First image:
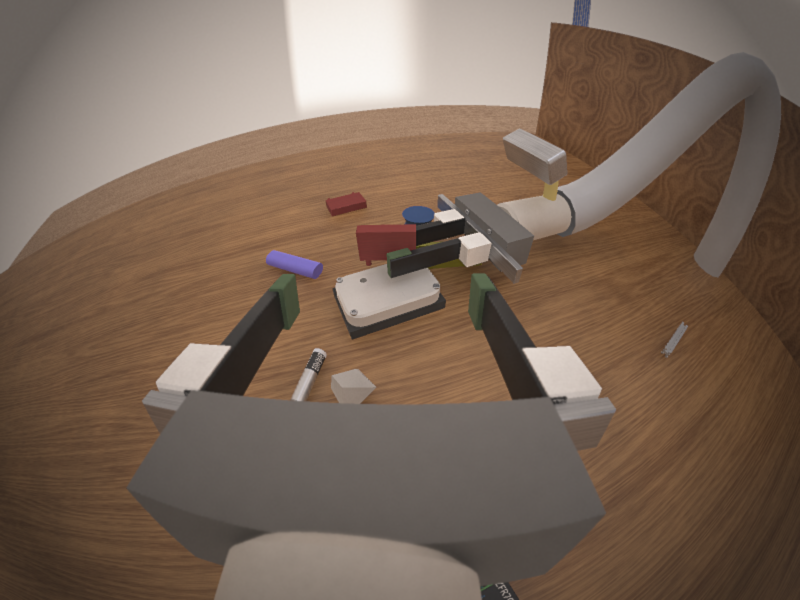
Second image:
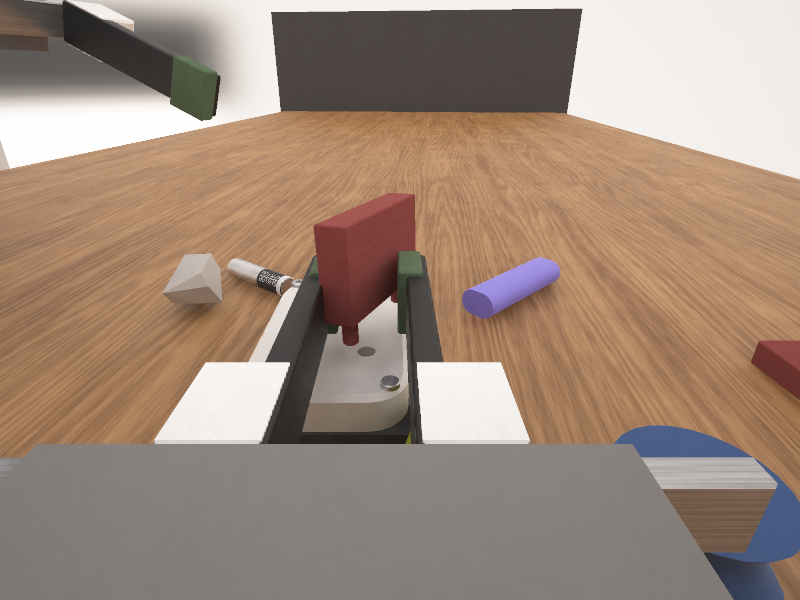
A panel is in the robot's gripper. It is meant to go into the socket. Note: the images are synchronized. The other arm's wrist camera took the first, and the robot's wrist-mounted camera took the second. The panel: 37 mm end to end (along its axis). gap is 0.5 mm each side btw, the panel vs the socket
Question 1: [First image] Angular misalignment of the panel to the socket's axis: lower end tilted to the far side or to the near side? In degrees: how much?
3 deg to the far side
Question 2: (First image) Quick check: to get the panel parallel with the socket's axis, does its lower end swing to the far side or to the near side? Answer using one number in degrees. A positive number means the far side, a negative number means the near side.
-3
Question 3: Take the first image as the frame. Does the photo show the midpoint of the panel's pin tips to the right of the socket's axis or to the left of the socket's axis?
right
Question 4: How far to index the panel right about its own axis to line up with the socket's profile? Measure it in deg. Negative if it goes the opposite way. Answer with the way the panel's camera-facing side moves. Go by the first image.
25
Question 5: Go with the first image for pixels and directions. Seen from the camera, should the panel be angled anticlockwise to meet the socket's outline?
Yes
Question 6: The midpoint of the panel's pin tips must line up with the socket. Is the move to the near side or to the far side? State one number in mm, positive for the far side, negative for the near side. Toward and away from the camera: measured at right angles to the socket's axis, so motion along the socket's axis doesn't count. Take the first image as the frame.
-5
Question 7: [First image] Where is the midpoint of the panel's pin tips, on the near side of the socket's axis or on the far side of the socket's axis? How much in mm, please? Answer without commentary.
5 mm to the far side
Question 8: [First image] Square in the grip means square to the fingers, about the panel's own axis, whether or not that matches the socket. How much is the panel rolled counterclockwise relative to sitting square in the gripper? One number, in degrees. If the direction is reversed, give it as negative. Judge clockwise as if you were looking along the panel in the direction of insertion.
-25
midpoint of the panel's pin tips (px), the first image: (388, 264)
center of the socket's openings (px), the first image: (382, 274)
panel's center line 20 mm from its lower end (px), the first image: (387, 245)
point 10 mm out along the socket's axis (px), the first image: (381, 265)
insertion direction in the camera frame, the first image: [0.01, 0.69, 0.72]
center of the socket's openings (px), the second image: (369, 325)
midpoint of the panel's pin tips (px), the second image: (376, 320)
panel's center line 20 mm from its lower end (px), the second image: (373, 262)
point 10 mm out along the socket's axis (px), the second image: (368, 300)
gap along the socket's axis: 6 mm
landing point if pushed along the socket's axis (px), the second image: (376, 336)
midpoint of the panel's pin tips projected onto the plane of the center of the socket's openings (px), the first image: (389, 270)
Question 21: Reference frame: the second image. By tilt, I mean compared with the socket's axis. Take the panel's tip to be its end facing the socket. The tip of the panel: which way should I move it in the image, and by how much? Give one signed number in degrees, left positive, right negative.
2°
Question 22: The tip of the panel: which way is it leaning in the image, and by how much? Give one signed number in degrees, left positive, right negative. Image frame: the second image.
-2°
